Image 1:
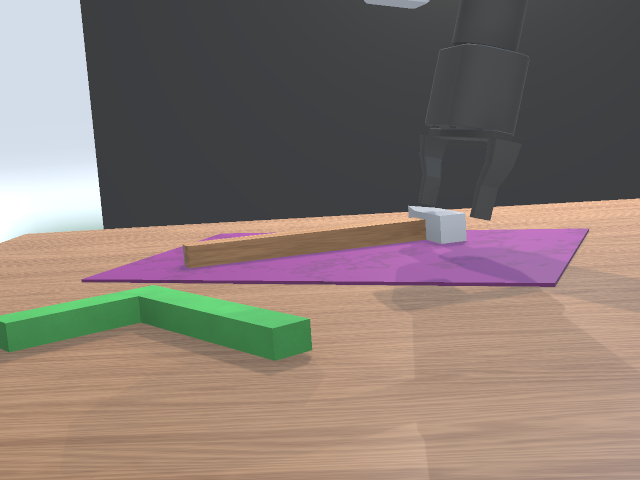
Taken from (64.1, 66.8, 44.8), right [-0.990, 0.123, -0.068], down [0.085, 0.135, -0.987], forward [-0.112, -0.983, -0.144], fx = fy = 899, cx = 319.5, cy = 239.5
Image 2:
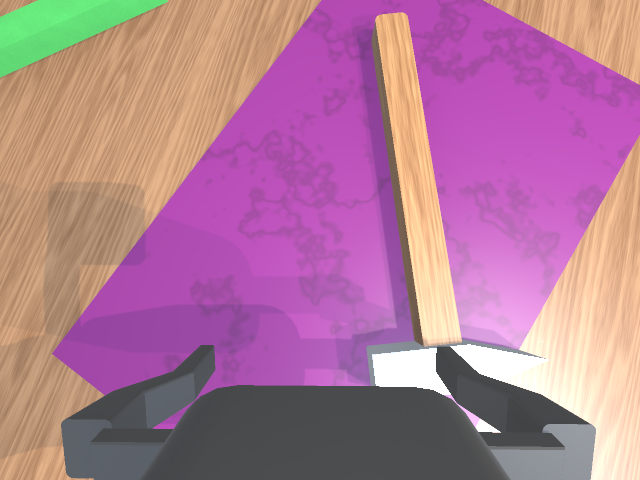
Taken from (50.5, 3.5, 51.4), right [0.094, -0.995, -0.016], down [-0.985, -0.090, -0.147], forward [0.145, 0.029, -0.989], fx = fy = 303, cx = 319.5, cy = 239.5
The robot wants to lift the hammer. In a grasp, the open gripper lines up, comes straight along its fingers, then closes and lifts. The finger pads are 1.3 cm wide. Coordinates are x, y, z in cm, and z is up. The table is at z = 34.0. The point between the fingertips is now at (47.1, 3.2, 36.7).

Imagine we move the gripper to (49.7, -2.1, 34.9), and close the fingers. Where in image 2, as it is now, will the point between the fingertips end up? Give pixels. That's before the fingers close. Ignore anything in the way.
(430, 309)

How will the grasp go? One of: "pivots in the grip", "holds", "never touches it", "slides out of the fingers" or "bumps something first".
holds

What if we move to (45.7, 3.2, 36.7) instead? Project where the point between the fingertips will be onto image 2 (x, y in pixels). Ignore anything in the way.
(321, 391)

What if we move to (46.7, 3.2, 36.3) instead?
(324, 365)

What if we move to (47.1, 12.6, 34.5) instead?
(152, 331)

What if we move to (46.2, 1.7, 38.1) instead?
(360, 393)
